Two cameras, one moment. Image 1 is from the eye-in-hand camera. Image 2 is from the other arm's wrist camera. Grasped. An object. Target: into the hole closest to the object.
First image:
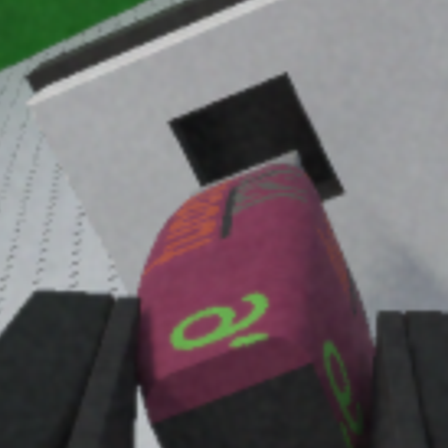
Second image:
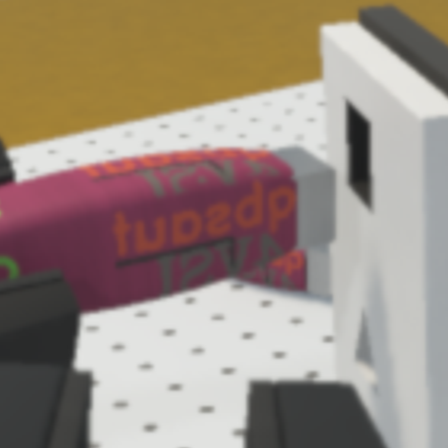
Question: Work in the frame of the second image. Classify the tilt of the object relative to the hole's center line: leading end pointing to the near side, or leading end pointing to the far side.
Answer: far side
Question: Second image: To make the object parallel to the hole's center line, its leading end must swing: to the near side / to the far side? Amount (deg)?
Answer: near side, 13°
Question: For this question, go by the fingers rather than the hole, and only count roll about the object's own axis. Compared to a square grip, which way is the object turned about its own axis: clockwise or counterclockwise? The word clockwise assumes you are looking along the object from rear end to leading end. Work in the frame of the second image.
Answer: counterclockwise
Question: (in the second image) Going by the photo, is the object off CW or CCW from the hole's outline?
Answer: It's off 3° CW.
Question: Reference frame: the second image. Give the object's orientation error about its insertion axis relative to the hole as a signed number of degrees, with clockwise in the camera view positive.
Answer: 3°
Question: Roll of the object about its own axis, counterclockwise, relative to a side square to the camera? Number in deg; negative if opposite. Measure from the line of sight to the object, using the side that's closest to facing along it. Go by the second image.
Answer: -25
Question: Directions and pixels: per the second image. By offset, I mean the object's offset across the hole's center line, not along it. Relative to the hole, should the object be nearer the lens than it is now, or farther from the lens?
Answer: Nearer
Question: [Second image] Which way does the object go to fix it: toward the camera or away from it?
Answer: Toward the camera, 1.5 mm.
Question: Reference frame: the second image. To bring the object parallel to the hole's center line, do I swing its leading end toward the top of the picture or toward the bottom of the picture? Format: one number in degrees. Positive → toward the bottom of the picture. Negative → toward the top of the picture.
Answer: 4
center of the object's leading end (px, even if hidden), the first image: x=265, y=220
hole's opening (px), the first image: x=256, y=157
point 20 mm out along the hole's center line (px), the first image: x=210, y=223
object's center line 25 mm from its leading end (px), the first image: x=260, y=292
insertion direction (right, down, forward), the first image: [0.17, -0.35, 0.92]
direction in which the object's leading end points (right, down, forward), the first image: [-0.05, -0.25, 0.97]
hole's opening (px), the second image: x=358, y=154
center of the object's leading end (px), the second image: x=318, y=192
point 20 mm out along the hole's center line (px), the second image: x=236, y=168
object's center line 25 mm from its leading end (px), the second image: x=175, y=221
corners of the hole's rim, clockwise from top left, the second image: x=345, y=101, x=369, y=124, x=371, y=209, x=348, y=182
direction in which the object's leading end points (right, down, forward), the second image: [0.89, -0.20, 0.41]
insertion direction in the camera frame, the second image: [0.97, -0.12, 0.19]
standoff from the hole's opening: 6.8 mm
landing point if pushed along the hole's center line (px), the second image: x=360, y=187
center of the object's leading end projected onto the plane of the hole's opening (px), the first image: x=278, y=198
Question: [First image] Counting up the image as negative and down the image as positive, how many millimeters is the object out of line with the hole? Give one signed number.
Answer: +4.8 mm
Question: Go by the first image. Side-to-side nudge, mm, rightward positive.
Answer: -2.5 mm
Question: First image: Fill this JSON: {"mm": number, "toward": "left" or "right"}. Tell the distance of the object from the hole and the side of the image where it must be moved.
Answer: {"mm": 2.5, "toward": "left"}
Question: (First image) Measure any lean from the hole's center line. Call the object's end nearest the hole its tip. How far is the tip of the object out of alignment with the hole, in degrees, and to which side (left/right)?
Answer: 12 degrees, left
